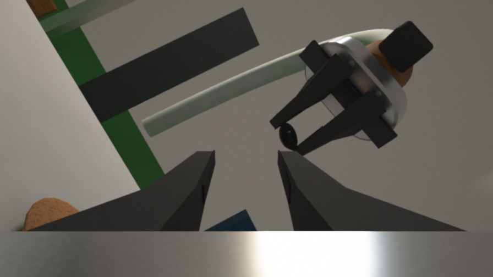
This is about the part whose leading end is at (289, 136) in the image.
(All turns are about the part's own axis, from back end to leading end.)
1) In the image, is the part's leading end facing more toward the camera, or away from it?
Toward

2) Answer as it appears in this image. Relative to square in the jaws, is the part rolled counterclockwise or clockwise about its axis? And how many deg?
Clockwise, 21°

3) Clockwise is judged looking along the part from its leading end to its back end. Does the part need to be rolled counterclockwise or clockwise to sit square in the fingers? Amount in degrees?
Counterclockwise, 21°
